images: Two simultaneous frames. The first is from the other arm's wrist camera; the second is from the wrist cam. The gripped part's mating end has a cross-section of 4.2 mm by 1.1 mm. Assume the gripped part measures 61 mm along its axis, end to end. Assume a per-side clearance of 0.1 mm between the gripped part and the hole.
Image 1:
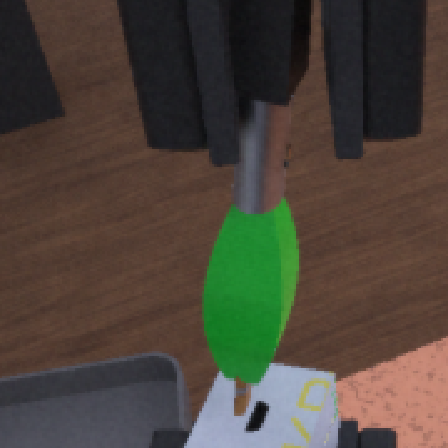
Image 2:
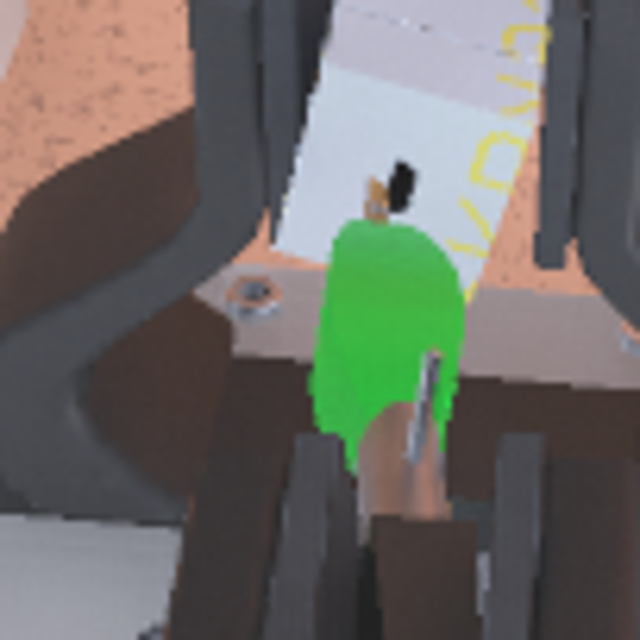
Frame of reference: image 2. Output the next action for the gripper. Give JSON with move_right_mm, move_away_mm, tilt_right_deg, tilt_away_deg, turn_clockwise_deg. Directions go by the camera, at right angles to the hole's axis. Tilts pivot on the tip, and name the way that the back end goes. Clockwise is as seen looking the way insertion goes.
{"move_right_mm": 1.4, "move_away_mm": -0.1, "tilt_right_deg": -9, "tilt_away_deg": 11, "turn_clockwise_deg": 5}

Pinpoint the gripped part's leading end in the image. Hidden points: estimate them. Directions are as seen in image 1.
(242, 405)

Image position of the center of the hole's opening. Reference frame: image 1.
(258, 416)

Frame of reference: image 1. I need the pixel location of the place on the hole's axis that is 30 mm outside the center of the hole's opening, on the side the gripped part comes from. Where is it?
(209, 188)

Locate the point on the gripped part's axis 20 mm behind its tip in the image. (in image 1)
(254, 244)

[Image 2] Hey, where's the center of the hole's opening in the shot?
(400, 189)

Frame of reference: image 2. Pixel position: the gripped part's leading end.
(373, 204)

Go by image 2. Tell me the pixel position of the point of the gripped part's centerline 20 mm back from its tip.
(392, 399)

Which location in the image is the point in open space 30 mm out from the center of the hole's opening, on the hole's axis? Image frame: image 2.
(327, 555)

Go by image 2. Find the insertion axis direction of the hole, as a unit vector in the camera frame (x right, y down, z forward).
[0.05, -0.76, 0.65]

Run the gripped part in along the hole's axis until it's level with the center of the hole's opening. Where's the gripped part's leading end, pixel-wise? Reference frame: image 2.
(377, 185)

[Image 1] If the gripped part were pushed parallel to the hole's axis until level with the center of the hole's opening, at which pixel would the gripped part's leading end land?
(245, 416)

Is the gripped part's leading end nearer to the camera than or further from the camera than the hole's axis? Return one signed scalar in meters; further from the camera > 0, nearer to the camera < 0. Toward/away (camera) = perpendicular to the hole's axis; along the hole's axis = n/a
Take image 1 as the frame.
0.000
